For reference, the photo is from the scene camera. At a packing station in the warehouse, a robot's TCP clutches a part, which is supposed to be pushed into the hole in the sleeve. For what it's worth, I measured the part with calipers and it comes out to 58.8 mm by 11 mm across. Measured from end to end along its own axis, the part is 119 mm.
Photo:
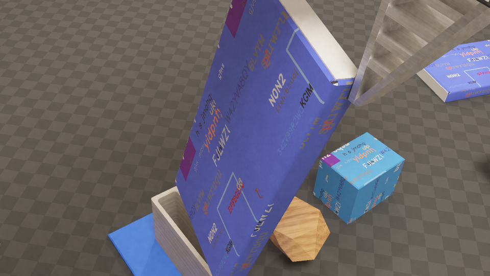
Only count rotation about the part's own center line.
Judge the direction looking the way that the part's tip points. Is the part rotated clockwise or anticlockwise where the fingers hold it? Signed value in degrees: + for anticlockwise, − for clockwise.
-11
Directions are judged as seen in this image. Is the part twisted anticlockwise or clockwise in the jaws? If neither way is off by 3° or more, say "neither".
clockwise
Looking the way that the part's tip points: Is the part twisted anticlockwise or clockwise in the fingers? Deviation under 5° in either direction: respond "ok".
clockwise
